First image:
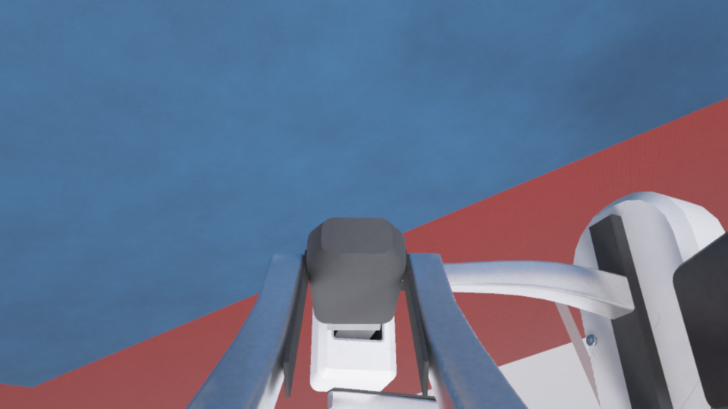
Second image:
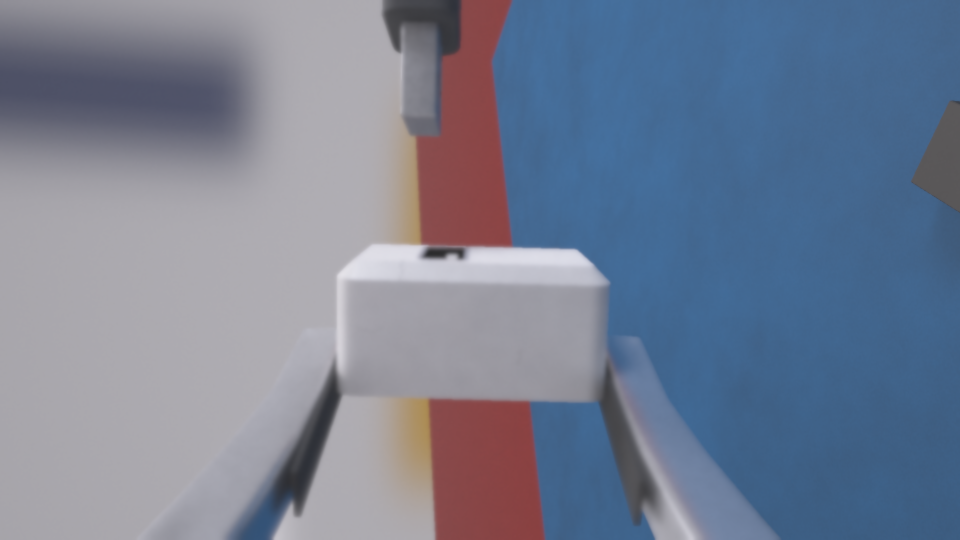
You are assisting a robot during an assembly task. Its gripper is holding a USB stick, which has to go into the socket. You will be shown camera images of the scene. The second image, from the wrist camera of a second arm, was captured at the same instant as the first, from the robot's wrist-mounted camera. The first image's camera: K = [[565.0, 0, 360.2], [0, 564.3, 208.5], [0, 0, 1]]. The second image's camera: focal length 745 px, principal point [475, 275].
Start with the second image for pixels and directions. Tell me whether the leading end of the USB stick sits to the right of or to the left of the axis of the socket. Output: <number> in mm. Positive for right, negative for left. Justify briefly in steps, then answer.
Leading end at [421, 126], socket at [444, 253]
Gap along the axis ≈ 16.2 mm
Pushed straight in, it lands at [420, 248]
Its miss has a component of 24.6 px left
Scale that way ≈ 7.56 px/mm
Offset = 24.6 / 7.56 = 3.3 mm
Final answer: -3.3

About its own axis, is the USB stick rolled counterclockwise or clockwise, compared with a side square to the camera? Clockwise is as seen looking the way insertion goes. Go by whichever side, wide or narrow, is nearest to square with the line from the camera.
clockwise

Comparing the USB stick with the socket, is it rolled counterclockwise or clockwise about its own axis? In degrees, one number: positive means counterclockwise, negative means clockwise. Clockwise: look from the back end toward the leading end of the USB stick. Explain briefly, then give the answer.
Across its leading end, its midline runs from [404, 126] to [438, 127]
Matched to the socket, that would run from [404, 126] to [438, 127]
So it's rolled about 0°
Final answer: 0

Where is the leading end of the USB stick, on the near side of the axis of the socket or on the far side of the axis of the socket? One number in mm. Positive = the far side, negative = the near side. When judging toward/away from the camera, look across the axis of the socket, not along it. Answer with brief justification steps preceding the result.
The second image: leading end at [421, 126], socket at [444, 253]
The first image: leading end at [353, 321], socket at [358, 329]
Let g be the gap along the axis, d the offset away from the second image's camera, and s the offset to the right in the second image
s ≈ -3.3 mm
In the second image it looks 16.6 mm out along the axis: 0.99 g + 0.13 d = 16.6
In the first image it looks -1.9 mm across the axis (right is positive): -0.82 d - 0.57 s = -1.9
Solving: g = 16.2 mm, d = 4.6 mm
Final answer: 4.6

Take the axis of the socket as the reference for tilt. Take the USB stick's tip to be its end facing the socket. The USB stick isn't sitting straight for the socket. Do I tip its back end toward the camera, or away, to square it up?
Toward

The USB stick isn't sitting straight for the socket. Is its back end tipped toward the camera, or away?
Away
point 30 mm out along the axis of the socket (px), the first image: [386, 285]
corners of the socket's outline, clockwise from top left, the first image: [333, 317], [382, 320], [382, 340], [333, 337]
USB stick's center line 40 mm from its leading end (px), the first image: [356, 244]
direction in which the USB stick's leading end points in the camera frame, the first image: [-0.02, 0.49, 0.87]
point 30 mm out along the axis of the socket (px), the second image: [449, 11]
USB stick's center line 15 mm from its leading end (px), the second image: [423, 14]
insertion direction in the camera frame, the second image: [-0.03, 0.99, 0.16]
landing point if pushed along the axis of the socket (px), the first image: [341, 341]
